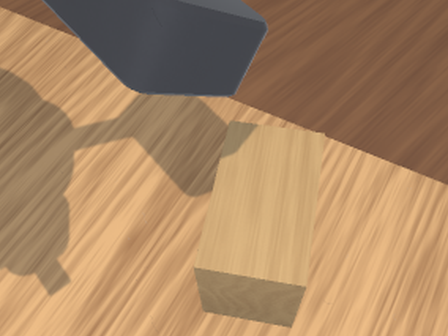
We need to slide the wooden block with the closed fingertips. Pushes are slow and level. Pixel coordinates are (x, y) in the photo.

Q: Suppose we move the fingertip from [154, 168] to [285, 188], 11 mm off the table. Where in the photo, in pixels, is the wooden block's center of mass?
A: [261, 226]

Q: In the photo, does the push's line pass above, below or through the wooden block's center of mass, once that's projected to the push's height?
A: Above it

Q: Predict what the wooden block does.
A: It slides, and turns clockwise by about 50° (seen from above).
